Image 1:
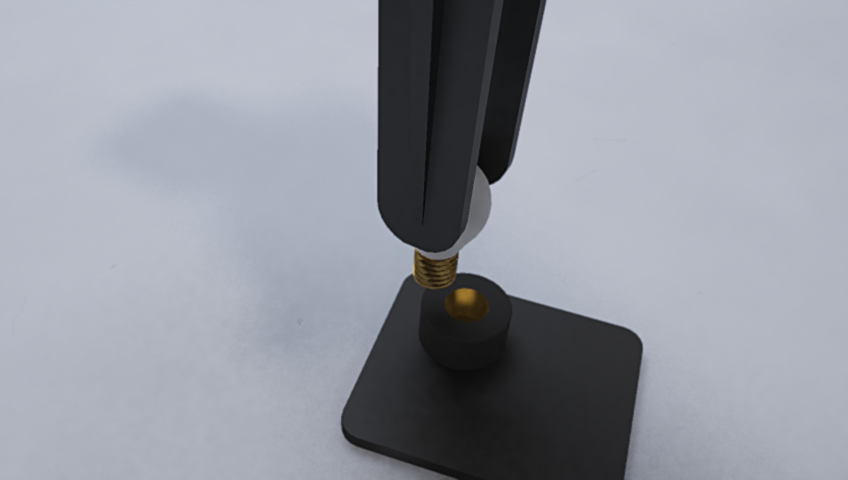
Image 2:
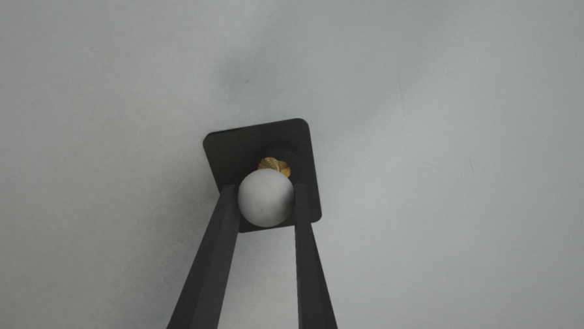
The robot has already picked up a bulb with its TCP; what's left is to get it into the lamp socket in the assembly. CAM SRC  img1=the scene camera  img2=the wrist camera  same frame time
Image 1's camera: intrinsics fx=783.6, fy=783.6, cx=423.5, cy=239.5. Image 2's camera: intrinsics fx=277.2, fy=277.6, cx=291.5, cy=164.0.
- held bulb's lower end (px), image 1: (434,274)
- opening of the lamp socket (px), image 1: (466,305)
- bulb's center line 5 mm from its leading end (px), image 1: (435,261)
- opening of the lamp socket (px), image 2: (279,170)
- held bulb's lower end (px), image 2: (269,167)
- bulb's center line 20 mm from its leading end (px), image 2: (267,188)
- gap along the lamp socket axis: 0.0121 m
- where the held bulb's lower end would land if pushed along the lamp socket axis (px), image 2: (270,156)
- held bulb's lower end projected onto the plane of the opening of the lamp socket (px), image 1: (431,303)

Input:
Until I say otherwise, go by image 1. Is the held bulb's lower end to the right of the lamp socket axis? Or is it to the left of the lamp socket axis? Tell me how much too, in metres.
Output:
0.0100 m left

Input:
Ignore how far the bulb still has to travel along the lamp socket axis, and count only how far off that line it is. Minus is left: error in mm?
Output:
-10.0 mm

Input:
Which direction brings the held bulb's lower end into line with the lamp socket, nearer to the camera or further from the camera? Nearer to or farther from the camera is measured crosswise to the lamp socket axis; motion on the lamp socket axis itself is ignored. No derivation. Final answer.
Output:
further
